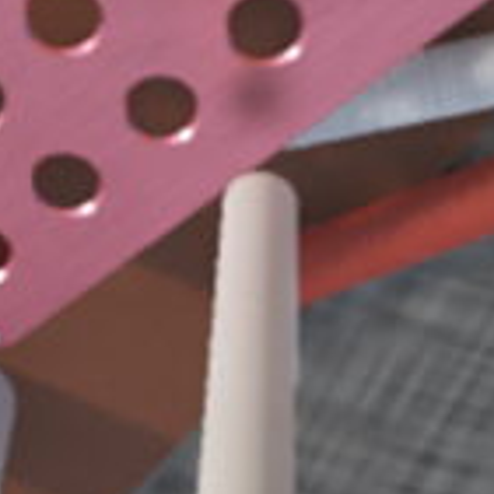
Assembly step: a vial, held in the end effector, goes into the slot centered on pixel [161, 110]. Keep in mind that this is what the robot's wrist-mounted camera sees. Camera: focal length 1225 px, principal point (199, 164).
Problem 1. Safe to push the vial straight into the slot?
Not yet. Tilt the vial's tail end 3° to the right, pivoting on its tip. Shift the vial 17.7 mm to the left and 7.1 mm nearer to the camera. Then guide it straight in.

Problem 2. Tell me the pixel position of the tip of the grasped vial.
(260, 199)

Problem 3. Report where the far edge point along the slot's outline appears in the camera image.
(161, 140)

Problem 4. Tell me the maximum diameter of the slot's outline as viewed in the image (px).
72

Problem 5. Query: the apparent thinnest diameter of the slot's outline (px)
61

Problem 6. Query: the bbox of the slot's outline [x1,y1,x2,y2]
[125, 79, 197, 140]

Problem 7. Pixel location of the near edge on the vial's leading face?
(262, 172)

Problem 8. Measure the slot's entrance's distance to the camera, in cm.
21.8 cm

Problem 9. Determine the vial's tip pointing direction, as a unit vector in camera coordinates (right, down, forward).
[0.07, -0.56, 0.83]

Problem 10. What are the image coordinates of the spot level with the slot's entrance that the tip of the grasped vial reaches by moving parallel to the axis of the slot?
(258, 146)
